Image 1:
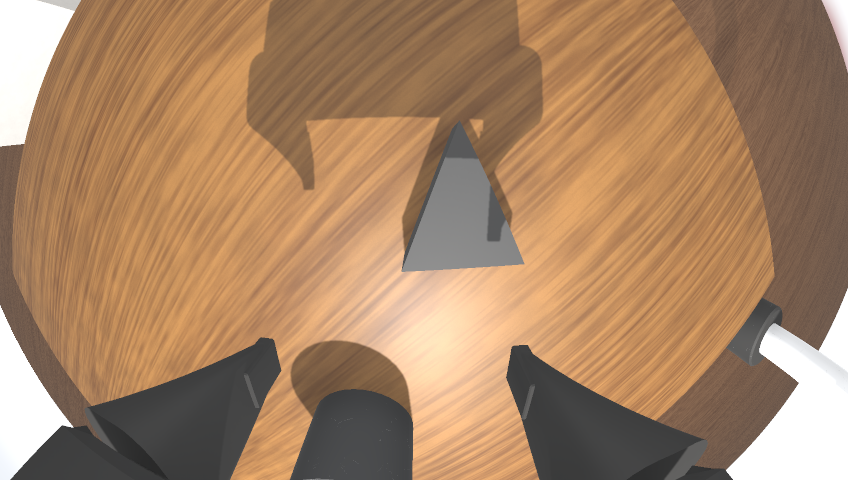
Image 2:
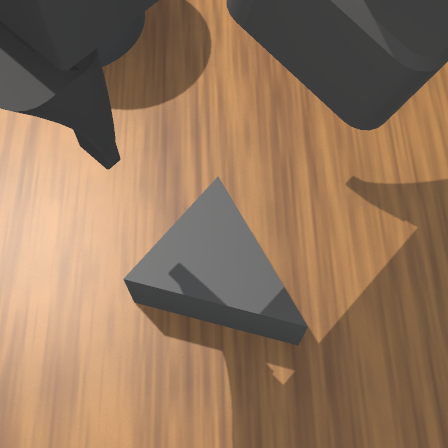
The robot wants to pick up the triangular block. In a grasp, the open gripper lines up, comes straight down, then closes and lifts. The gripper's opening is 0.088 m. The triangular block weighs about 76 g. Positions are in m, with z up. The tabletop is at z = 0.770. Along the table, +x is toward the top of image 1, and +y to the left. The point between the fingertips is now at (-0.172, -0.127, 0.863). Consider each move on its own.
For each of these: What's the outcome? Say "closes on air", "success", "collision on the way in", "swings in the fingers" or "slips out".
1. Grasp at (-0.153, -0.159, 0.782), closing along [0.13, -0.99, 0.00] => success
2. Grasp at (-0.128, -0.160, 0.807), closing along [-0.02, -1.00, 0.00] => closes on air
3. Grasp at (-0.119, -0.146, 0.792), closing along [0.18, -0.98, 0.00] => success
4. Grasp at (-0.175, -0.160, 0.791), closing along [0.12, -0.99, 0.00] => closes on air
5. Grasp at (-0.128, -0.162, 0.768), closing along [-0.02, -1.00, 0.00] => collision on the way in
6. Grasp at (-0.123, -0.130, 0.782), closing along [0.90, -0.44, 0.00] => collision on the way in
